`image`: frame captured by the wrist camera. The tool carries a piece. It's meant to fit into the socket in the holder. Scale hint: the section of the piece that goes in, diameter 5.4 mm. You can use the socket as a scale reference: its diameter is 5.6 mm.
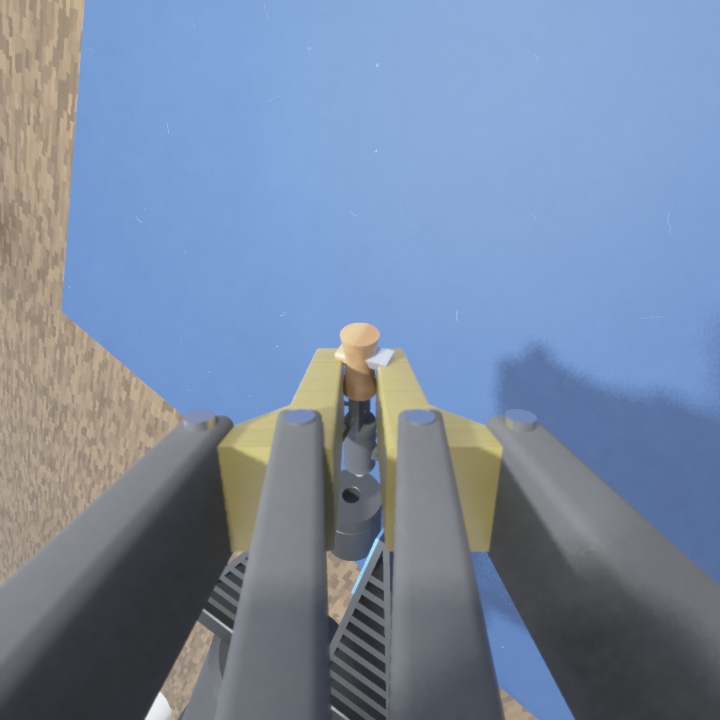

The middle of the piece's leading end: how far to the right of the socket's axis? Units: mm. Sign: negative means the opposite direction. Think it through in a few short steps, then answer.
Tip at (359, 472), socket at (351, 494)
Gap along the axis ≈ 13.1 mm
Pushed straight in, it lands at (359, 497)
Its miss has a component of 8.3 px right
Scale that way ≈ 3.24 px/mm
Offset = 8.3 / 3.24 = 2.6 mm
Answer: 2.6
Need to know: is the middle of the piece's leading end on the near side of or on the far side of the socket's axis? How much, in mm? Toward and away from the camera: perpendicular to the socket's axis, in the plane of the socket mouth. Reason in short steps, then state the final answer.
Tip at (359, 472), socket at (351, 494)
Gap along the axis ≈ 13.1 mm
Pushed straight in, it lands at (359, 497)
Its miss has a component of 3.2 px to the near side
Scale that way ≈ 2.86 px/mm
Offset = 3.2 / 2.86 = 1.1 mm
Answer: 1.1 mm to the near side
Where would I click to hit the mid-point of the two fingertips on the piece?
(359, 385)
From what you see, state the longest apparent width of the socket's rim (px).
18
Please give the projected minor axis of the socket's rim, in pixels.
16
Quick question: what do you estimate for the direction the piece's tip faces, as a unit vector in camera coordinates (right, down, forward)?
[0.00, 0.77, 0.64]
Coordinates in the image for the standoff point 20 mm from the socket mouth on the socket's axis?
(350, 454)
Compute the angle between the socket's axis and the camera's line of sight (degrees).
33
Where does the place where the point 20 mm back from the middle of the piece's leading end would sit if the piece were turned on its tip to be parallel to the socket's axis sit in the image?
(359, 426)
